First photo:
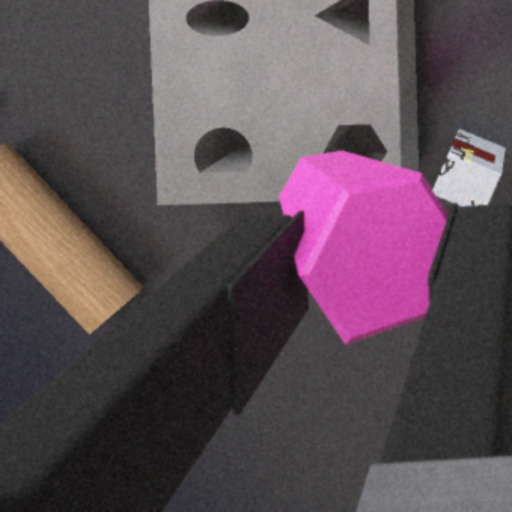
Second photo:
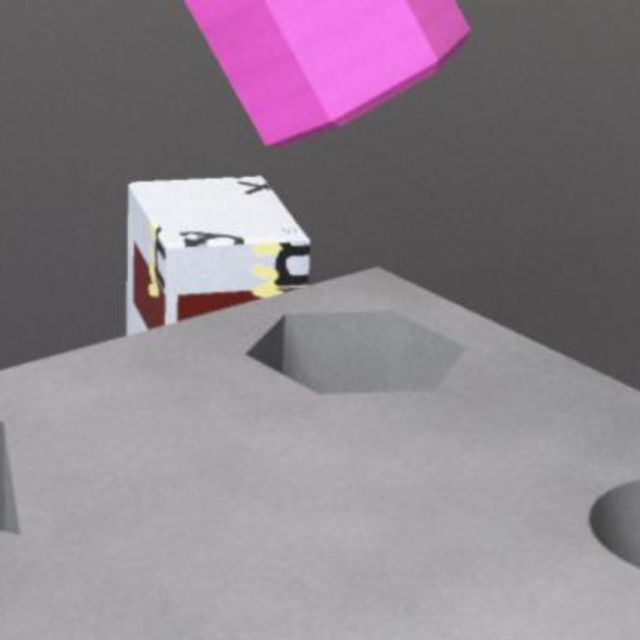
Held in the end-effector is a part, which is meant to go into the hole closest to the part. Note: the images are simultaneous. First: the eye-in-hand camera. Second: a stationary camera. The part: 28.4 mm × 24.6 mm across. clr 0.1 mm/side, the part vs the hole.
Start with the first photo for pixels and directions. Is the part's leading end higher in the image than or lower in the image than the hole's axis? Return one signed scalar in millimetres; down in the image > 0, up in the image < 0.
0.0
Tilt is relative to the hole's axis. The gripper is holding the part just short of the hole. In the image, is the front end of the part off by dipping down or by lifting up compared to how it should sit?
down
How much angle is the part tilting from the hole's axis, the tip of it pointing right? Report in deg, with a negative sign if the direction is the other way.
-28.0
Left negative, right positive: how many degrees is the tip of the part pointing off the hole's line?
-28.0°
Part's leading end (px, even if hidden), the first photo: [322, 188]
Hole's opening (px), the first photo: [355, 152]
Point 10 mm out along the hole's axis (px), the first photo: [346, 161]
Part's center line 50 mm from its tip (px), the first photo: [339, 206]
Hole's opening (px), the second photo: [357, 351]
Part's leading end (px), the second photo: [373, 96]
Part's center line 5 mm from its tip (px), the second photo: [353, 59]
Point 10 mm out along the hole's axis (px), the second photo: [361, 277]
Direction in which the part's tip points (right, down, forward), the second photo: [0.47, 0.84, 0.25]
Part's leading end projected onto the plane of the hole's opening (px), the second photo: [358, 351]
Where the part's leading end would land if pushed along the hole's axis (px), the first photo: [354, 152]
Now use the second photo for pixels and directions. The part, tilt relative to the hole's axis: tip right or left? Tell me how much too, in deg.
Right, 32.1°
